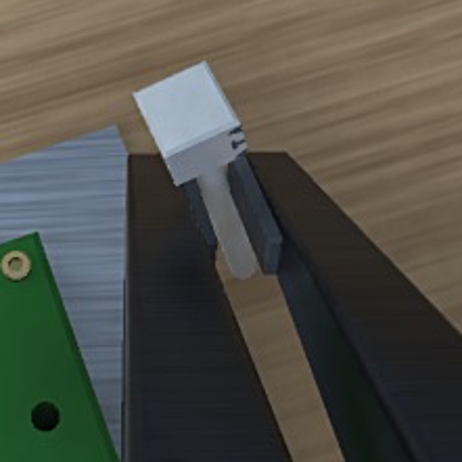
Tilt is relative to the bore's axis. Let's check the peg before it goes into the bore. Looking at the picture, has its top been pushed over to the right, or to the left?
Left
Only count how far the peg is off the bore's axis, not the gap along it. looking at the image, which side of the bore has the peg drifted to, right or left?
right
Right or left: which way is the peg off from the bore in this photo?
It's off to the right.
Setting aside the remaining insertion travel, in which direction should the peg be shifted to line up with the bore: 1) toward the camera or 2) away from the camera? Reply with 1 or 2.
1
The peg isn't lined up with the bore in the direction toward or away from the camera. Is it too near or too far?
Too far
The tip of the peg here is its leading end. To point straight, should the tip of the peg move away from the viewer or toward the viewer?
toward
